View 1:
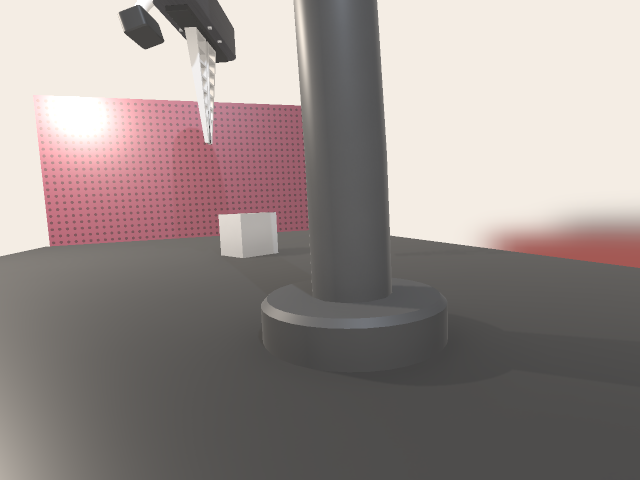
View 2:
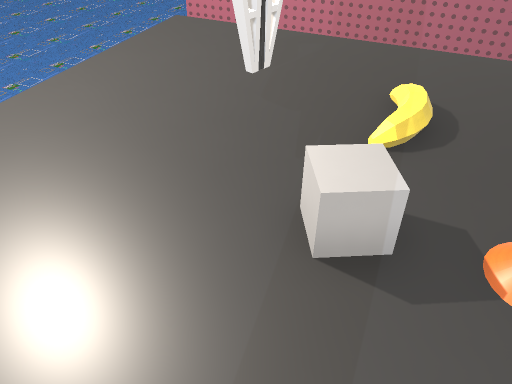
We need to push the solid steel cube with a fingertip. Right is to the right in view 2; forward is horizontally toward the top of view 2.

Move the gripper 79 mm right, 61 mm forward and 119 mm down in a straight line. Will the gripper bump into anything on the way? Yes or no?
Yes
